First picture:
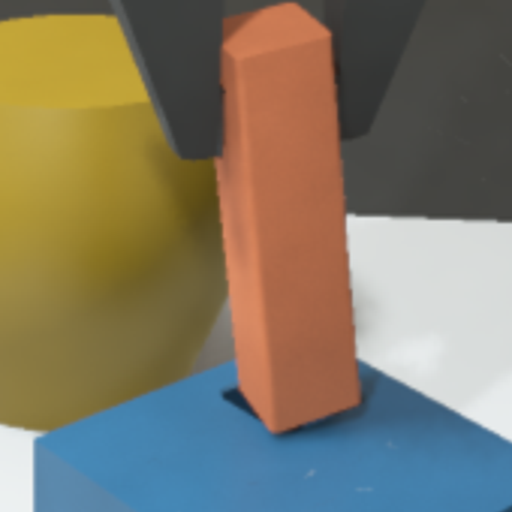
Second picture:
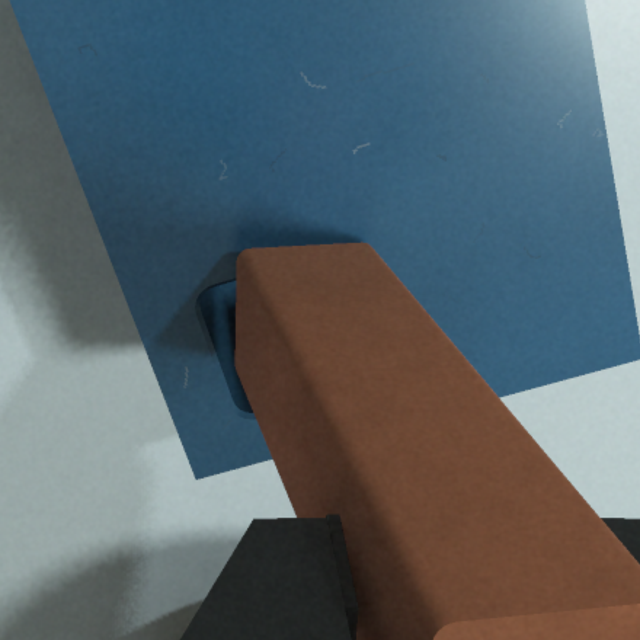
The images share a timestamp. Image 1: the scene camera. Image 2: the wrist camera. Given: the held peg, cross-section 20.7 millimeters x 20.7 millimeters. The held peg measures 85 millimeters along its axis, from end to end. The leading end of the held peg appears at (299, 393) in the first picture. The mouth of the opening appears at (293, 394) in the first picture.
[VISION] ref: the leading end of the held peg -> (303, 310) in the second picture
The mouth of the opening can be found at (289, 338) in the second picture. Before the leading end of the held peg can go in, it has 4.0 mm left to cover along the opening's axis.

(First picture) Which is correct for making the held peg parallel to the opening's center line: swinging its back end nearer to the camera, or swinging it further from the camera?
further

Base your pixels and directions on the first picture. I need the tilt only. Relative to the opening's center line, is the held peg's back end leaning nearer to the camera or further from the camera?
nearer

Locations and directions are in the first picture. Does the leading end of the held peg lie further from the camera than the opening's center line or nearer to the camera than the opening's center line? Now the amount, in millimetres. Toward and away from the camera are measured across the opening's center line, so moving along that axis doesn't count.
7 mm nearer

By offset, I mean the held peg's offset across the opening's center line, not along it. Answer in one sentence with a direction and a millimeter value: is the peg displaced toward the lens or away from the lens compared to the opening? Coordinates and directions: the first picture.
It is displaced 7 mm toward the lens.

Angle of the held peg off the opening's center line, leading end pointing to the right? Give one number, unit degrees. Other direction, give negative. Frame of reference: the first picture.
7

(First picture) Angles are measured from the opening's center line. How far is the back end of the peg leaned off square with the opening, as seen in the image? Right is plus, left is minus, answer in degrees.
-7°

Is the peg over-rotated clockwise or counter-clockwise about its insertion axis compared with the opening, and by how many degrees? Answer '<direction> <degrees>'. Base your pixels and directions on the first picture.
clockwise 18

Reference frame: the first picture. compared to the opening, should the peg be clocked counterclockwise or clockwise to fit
counterclockwise
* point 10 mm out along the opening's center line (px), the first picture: (294, 352)
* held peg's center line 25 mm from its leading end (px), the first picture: (290, 292)
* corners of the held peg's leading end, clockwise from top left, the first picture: (237, 385), (324, 355), (363, 402), (272, 434)
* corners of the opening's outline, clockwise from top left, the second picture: (194, 294), (343, 250), (380, 380), (239, 420)
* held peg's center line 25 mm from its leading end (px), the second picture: (348, 385)
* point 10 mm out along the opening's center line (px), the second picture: (294, 369)
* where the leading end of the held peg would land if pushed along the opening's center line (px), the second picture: (301, 298)
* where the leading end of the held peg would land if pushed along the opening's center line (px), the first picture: (298, 410)
